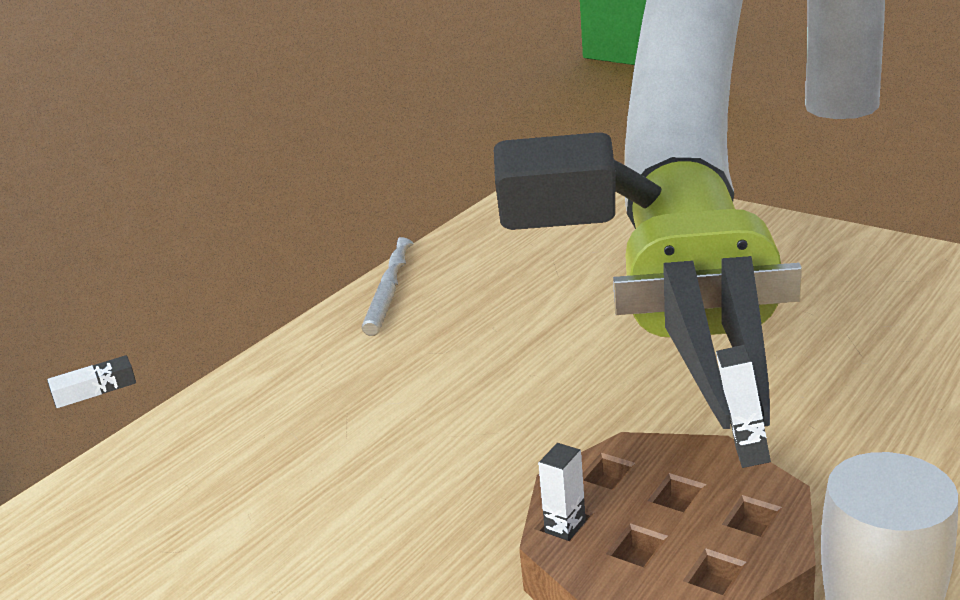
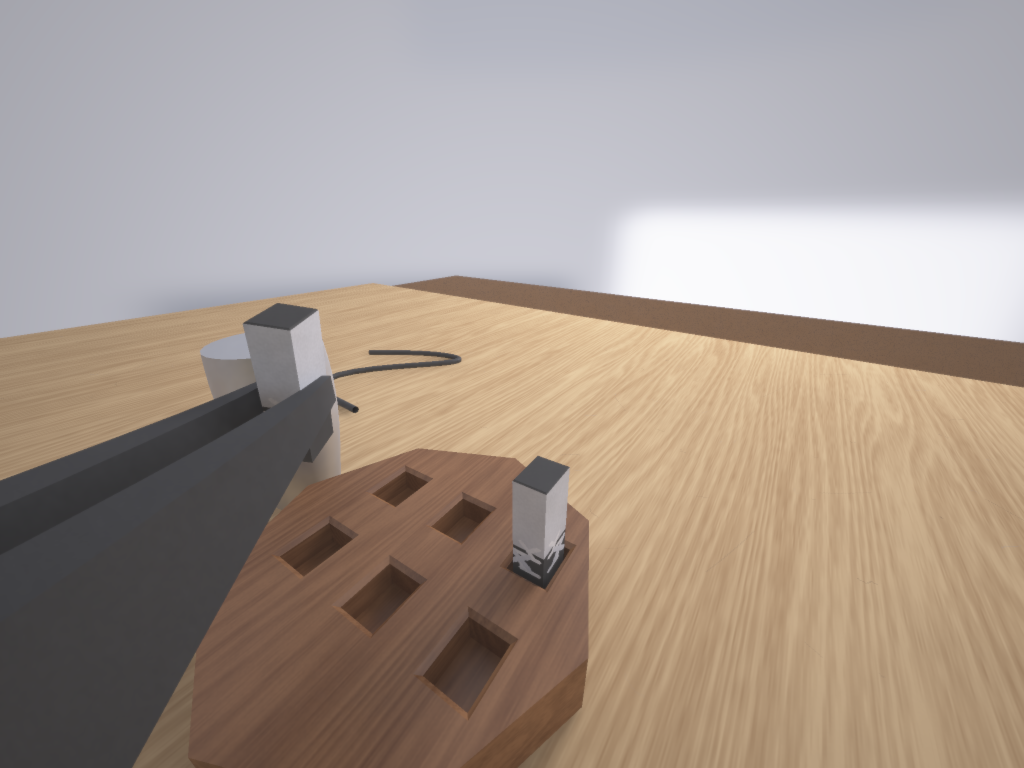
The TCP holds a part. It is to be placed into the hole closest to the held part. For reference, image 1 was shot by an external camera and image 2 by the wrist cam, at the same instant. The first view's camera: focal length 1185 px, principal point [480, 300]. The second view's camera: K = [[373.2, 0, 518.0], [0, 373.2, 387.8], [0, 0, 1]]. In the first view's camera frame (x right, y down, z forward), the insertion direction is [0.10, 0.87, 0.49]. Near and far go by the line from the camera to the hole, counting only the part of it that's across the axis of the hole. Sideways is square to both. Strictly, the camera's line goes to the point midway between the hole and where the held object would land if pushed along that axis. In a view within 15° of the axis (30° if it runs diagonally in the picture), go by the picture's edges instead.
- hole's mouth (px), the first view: [752, 515]
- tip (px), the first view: [753, 456]
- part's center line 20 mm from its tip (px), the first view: [744, 413]
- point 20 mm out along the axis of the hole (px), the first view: [752, 478]
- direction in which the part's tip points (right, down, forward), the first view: [0.25, 0.90, 0.36]
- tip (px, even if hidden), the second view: [305, 445]
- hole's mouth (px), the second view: [316, 544]
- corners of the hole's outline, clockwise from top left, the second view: [278, 553], [328, 519], [352, 535], [302, 573]
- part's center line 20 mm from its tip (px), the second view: [297, 396]
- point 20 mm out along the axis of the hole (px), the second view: [302, 500]
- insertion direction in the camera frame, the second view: [0.00, 0.91, 0.42]
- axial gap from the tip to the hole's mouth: 37.3 mm
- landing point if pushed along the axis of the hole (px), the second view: [329, 529]
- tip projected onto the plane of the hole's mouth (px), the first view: [751, 527]
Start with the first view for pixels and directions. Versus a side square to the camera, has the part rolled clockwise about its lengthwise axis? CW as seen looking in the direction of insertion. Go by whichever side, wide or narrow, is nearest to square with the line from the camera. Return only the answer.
no
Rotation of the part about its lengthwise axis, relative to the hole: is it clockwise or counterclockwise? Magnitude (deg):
32 degrees counterclockwise
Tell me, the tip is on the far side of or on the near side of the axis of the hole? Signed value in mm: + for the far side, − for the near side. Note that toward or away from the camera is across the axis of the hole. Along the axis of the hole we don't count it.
-7.4
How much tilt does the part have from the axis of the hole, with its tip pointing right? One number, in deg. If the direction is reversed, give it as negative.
10
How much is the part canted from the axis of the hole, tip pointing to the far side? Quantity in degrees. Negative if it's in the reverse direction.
-5
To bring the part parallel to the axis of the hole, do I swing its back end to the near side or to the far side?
near side
